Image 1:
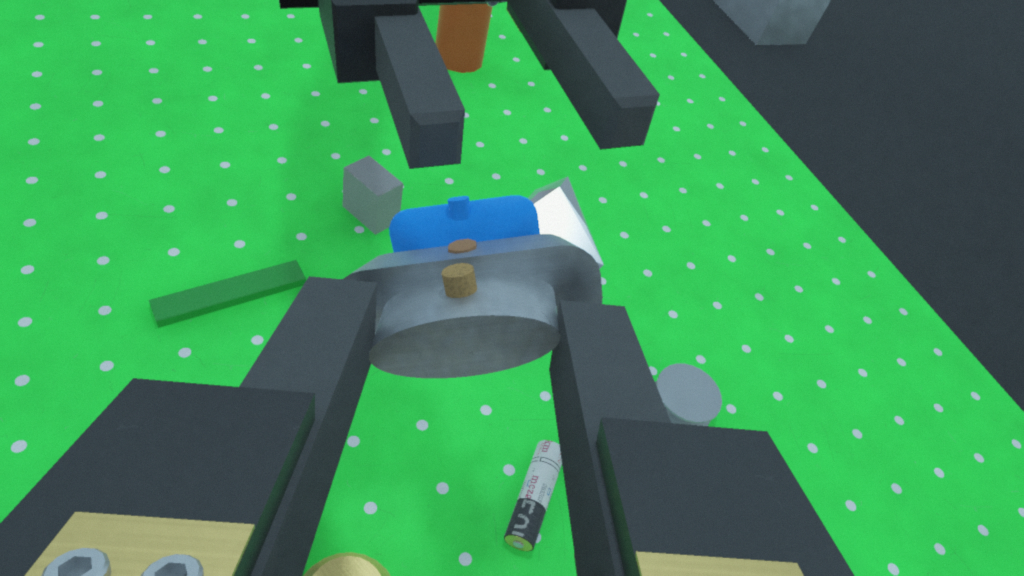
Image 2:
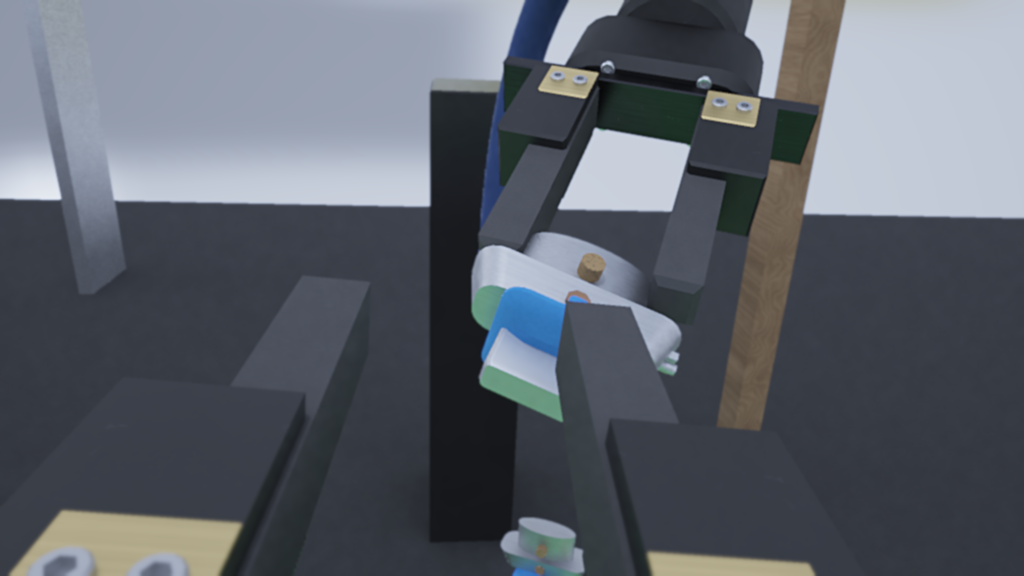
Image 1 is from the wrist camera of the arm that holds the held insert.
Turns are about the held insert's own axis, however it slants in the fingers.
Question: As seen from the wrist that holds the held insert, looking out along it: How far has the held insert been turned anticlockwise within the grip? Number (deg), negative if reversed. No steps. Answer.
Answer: 14.2
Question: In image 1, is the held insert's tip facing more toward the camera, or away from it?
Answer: Away
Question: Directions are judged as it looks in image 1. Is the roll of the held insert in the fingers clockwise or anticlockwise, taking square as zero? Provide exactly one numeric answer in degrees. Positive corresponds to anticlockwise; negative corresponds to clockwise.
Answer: 14.2
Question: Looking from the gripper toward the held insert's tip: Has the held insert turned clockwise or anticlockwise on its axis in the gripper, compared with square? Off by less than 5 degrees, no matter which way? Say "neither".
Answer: Anticlockwise
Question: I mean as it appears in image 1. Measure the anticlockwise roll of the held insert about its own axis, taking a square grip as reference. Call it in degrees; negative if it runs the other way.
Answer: 14.2
